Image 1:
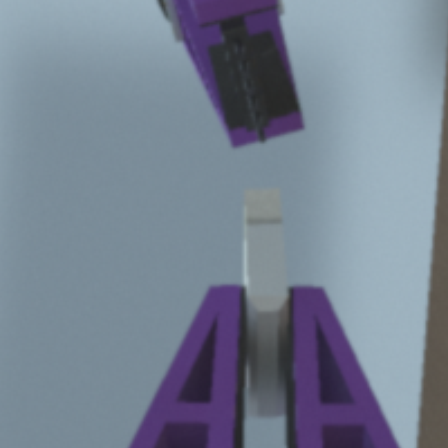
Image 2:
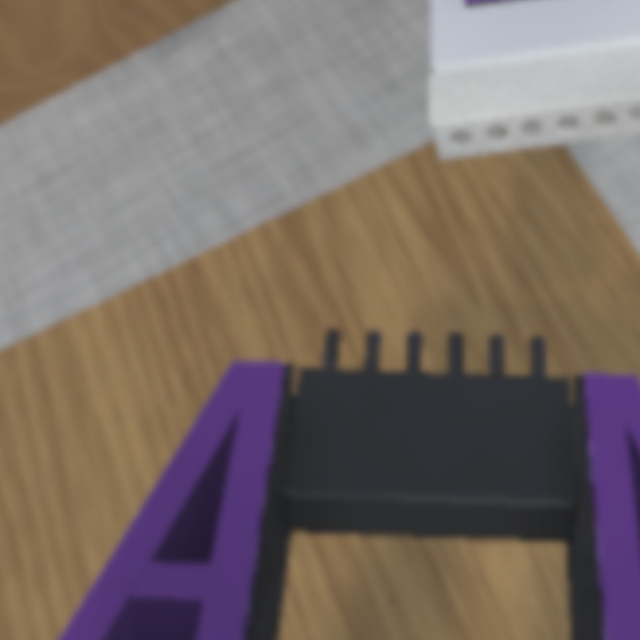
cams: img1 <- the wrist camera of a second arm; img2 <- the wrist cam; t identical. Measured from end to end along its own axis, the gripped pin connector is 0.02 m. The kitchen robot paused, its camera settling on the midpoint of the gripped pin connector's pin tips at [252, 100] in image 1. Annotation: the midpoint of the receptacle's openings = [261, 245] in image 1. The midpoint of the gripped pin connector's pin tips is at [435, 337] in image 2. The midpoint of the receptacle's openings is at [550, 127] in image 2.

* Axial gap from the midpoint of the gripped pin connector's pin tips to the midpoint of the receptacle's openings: 0.0245 m
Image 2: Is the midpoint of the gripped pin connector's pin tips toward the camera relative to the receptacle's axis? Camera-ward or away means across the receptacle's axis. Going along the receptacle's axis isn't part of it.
No
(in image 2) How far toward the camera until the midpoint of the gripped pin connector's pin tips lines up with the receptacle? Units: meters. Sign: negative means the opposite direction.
0.0008
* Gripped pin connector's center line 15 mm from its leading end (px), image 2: [430, 471]
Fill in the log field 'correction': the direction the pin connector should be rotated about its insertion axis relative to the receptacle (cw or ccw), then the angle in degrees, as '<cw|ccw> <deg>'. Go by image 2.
ccw 12
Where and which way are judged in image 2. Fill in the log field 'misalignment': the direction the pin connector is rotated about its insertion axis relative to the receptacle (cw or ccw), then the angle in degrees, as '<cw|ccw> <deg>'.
cw 12
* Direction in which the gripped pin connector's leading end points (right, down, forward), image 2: [0.02, -0.48, 0.88]
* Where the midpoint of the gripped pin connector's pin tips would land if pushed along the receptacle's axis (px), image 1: [257, 188]
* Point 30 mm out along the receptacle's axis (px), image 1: [255, 135]
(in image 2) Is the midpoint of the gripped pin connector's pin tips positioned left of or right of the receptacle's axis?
Left
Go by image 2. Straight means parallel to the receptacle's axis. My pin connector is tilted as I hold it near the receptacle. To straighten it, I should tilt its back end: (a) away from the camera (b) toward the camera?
a
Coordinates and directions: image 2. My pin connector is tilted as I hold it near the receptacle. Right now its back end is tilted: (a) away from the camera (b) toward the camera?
b
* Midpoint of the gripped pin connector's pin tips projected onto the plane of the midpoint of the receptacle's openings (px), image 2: [435, 137]
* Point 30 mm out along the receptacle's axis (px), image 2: [570, 379]
